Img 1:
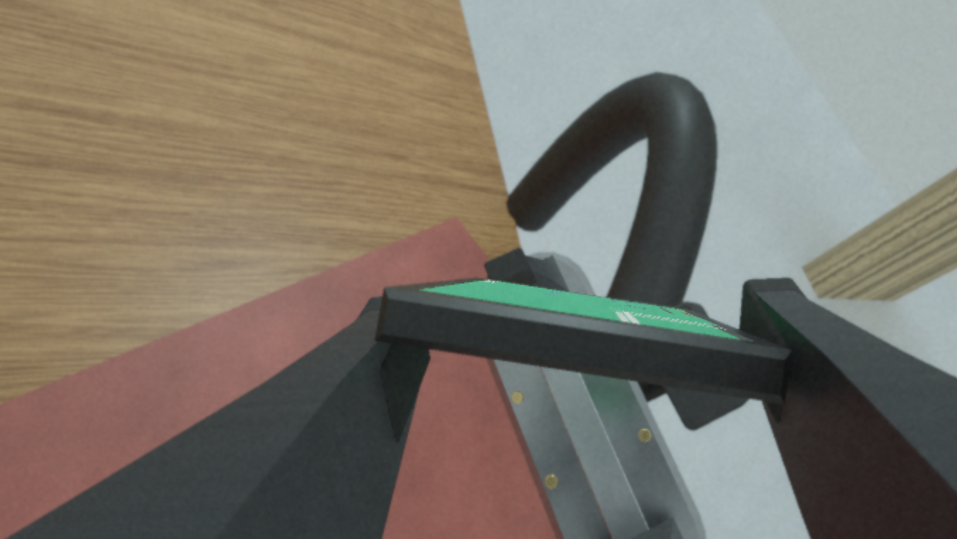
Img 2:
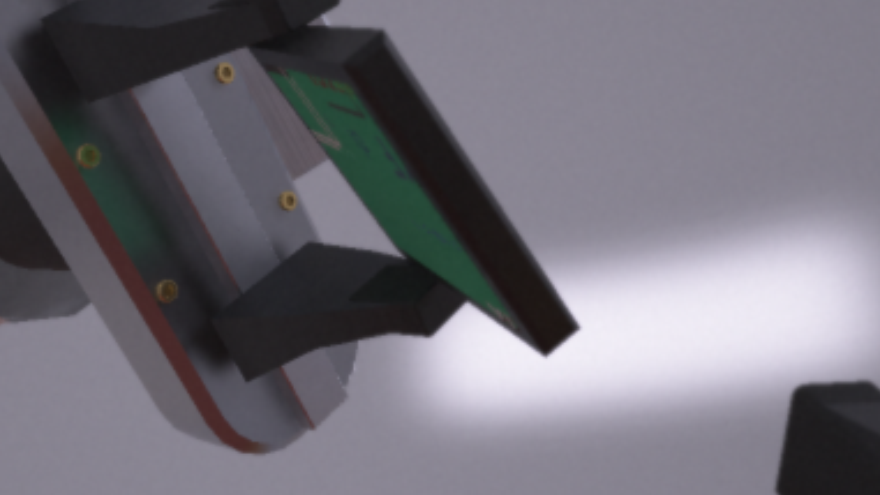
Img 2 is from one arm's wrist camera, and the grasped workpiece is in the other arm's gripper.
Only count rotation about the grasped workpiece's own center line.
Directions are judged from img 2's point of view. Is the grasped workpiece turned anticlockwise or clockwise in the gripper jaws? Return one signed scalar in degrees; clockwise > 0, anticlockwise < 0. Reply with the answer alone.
-11
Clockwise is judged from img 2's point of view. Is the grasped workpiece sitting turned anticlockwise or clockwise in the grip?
Anticlockwise
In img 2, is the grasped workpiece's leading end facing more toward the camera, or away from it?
Toward
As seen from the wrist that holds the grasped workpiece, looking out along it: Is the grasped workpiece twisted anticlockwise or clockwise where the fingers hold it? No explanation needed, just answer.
Clockwise
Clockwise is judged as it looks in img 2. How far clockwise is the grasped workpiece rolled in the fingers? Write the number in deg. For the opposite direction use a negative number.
-11
